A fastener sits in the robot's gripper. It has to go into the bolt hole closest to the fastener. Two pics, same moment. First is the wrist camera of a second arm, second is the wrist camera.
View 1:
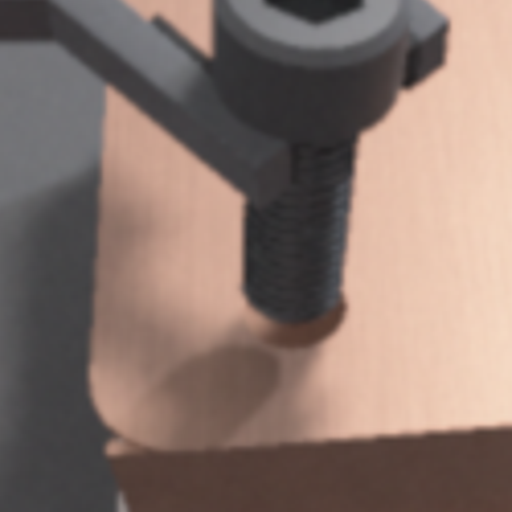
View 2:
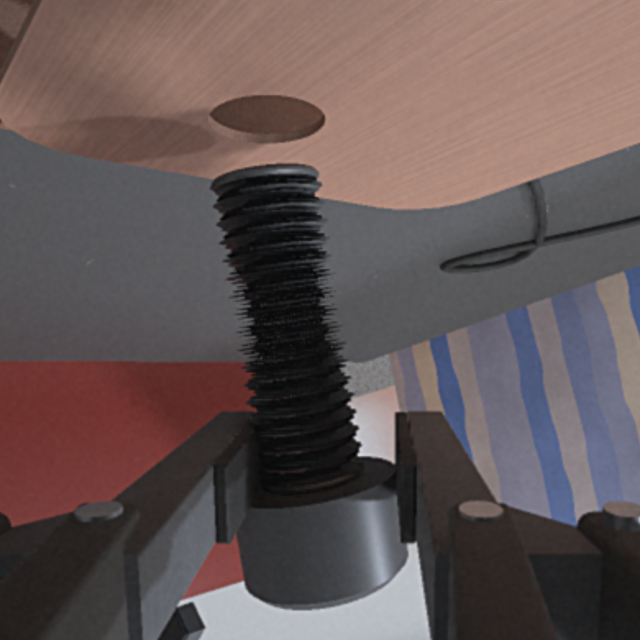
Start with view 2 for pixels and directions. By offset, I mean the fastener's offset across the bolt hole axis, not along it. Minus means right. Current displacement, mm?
1.1 mm
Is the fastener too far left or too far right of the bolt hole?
left
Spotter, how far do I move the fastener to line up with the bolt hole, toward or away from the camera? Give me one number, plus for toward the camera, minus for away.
+1.8 mm
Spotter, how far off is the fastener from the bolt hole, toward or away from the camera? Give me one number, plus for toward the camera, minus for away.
-1.8 mm
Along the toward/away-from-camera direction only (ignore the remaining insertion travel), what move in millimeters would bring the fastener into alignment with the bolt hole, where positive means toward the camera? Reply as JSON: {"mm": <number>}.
{"mm": 1.8}
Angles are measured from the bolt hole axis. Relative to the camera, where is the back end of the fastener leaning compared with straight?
Away from the camera
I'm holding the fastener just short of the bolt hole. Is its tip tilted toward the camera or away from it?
Toward the camera.
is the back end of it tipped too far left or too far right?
right
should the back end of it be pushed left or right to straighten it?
left
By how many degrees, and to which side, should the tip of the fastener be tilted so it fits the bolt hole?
5° to the right
